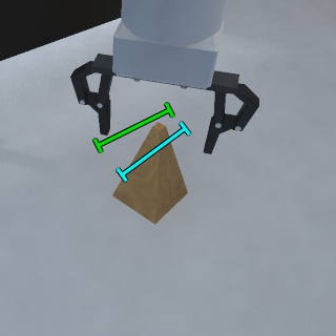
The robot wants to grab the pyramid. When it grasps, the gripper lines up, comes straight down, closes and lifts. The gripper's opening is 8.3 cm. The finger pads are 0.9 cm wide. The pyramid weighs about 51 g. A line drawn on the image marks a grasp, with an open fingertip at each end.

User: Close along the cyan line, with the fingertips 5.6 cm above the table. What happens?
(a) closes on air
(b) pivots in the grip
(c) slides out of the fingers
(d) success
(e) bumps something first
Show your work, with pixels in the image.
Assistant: Open fingertips: [122, 174] and [185, 128]
Way in: clear.
The fingers overlap it by 2.6 cm from their tips.
Width at the pads: 2.1 cm
Once gripped, the pads press on it about 15° from head-on.
Weight: about 51 g
Center of mass: [152, 176], 0.1 cm horizontally from the middle of where it's gripped
The pads can hold that.
Answer: d
